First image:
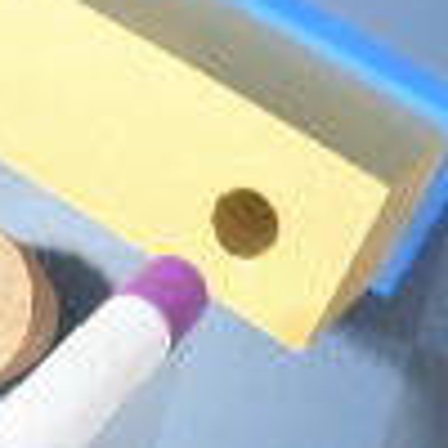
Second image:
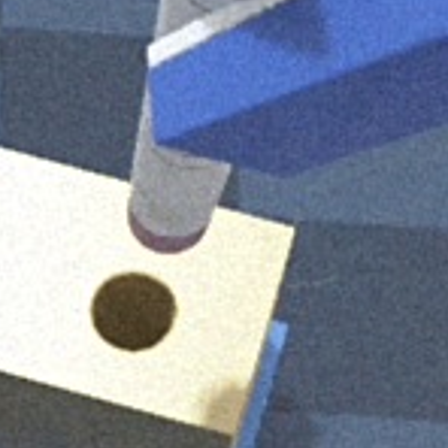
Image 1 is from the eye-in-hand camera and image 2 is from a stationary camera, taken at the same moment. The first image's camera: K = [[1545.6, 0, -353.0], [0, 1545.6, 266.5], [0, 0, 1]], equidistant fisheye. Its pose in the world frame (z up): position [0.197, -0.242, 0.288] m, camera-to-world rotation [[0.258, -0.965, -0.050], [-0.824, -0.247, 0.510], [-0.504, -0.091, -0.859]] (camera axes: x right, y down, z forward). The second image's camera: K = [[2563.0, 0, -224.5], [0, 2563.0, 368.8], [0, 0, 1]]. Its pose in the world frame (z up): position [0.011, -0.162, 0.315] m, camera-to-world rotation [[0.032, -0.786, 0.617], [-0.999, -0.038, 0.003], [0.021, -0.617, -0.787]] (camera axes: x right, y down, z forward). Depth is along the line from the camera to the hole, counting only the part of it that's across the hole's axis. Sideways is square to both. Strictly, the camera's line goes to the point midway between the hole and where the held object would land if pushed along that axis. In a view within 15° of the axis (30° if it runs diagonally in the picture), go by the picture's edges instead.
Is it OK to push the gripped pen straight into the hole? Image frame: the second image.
Not yet. Swing the gripped pen's rear end 10° away from the camera, pivoting on its leading end. Move the gripped pen 3.0 mm left and 0.8 mm towards the camera. Then guide it straight in.

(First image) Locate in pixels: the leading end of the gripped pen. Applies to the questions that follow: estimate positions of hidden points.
(176, 287)

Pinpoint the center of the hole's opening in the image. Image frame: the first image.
(243, 224)

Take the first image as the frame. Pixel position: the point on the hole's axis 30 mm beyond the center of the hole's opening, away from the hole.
(163, 277)

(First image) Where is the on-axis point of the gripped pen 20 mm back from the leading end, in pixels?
(106, 360)

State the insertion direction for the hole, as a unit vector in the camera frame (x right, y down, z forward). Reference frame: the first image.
[0.66, -0.24, 0.72]

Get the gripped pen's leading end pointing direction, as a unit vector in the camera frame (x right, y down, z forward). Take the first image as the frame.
[0.65, -0.40, 0.65]

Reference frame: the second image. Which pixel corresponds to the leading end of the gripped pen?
(168, 215)

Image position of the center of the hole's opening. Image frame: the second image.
(133, 310)

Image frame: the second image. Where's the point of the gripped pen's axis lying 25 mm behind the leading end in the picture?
(179, 172)

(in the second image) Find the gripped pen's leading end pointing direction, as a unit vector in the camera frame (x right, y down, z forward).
[0.11, 0.12, 0.99]

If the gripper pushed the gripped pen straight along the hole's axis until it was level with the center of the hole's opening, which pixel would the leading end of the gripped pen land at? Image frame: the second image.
(158, 307)

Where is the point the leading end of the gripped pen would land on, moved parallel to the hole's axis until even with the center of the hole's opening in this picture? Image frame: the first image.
(263, 227)
